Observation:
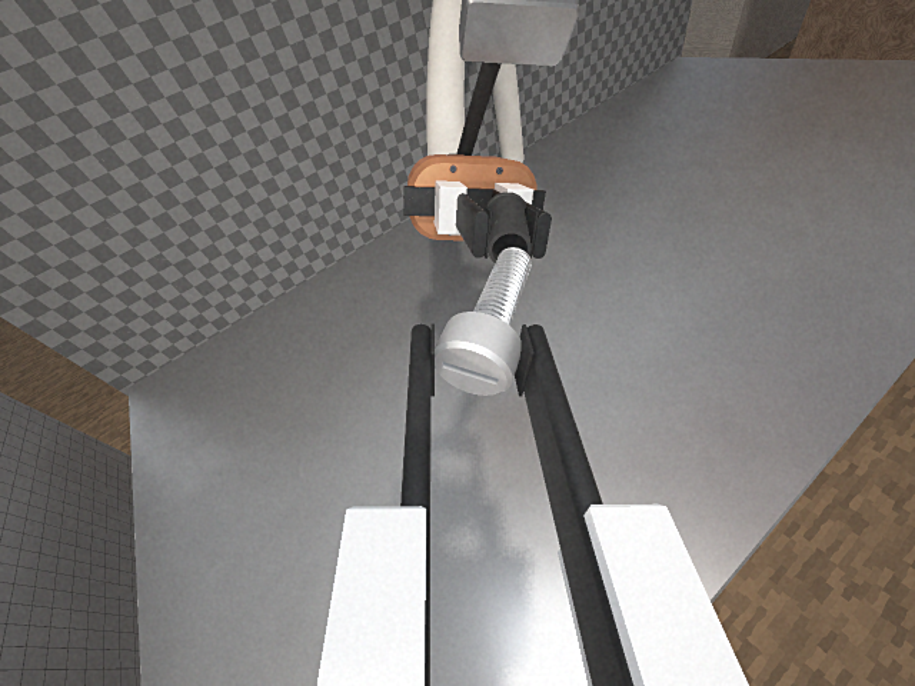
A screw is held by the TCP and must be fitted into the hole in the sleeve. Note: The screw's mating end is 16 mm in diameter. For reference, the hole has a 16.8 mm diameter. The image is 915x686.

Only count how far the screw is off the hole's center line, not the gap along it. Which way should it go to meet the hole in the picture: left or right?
Left
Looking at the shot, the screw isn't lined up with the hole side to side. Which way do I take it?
Left
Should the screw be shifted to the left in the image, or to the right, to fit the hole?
It should be shifted to the left.
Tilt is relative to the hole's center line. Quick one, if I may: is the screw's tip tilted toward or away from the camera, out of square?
Toward
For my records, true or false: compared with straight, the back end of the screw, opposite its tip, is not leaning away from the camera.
False
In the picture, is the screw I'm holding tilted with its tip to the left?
No
